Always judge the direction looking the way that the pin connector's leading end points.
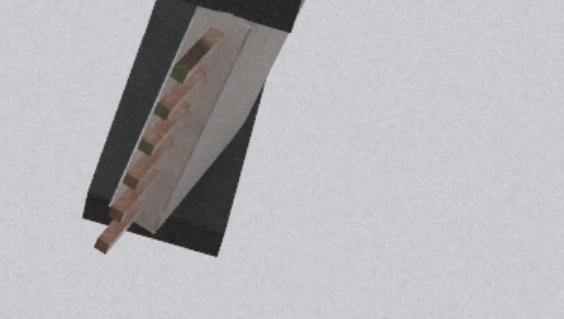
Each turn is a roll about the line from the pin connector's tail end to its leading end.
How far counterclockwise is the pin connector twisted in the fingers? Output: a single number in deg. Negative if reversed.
4
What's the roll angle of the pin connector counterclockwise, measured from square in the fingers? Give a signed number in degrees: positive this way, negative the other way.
4
